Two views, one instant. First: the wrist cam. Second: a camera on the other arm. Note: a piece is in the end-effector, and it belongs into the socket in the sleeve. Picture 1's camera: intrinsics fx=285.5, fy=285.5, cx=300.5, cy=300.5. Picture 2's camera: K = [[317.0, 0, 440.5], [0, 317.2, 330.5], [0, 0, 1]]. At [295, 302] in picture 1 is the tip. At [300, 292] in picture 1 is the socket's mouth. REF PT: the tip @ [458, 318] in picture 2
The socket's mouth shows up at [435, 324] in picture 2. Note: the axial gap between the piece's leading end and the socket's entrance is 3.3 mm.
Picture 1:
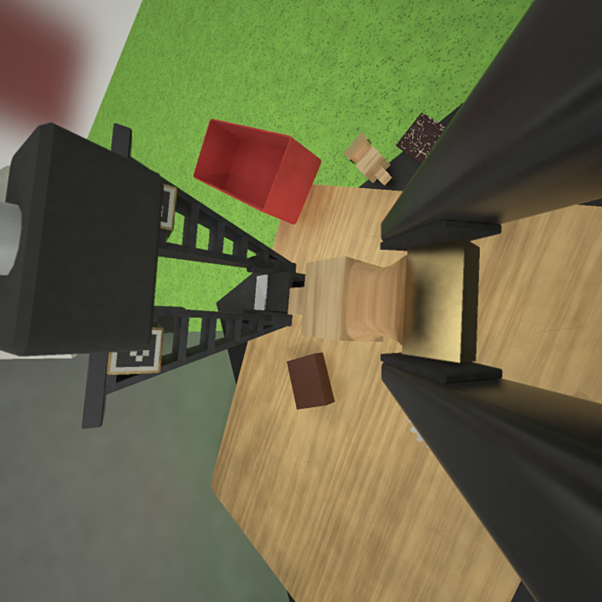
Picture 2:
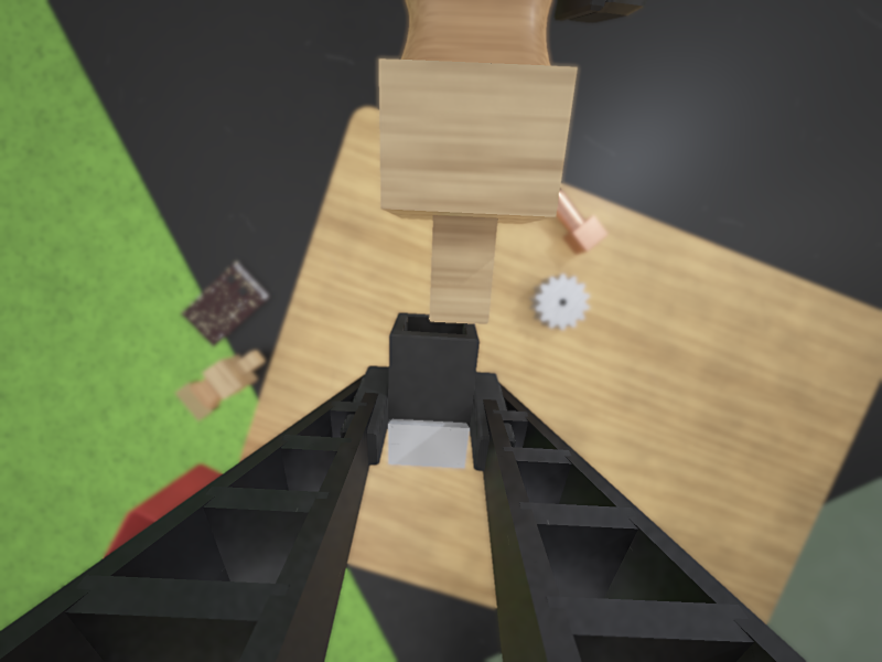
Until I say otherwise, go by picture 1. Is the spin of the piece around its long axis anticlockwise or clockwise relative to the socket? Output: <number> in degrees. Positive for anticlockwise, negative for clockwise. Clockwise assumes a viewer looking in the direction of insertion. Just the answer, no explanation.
-1
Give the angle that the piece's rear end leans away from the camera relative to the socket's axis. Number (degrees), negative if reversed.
6
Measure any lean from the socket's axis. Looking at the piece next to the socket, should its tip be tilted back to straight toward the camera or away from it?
Its tip should be tilted back away from the camera.
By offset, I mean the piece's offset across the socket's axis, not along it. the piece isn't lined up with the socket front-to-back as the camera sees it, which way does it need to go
back, away from the camera
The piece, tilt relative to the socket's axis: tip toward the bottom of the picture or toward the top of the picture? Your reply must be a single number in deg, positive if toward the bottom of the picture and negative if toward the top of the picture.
0
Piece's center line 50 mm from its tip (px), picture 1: [394, 301]
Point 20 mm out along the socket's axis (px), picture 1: [327, 292]
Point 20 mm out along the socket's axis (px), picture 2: [441, 230]
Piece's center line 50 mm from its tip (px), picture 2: [476, 18]
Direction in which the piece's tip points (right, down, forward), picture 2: [-0.05, 0.96, 0.27]
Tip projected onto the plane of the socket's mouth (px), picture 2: [456, 333]
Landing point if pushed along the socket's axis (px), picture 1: [291, 302]
